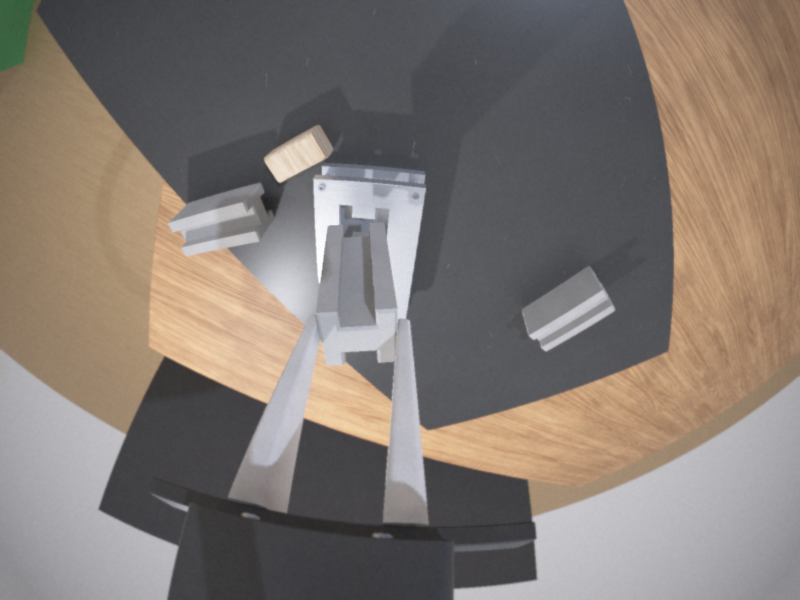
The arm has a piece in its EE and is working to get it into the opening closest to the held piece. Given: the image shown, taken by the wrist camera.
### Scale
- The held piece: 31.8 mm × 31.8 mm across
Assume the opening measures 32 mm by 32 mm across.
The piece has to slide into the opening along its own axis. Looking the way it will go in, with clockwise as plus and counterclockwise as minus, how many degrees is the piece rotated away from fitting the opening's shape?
-4°
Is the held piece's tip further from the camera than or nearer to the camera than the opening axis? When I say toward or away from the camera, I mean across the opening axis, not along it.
nearer
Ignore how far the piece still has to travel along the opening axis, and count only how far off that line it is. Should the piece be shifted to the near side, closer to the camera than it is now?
No
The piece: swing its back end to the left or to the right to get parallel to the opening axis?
left
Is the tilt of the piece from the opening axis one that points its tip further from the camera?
yes
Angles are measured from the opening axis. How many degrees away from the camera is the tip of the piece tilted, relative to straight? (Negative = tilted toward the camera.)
5°
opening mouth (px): [363, 228]
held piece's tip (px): [357, 246]
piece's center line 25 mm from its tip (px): [357, 271]
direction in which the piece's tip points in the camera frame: [-0.11, -0.64, 0.76]
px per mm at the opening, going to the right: 1.5
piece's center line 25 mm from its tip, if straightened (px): [350, 273]
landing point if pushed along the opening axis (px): [363, 224]
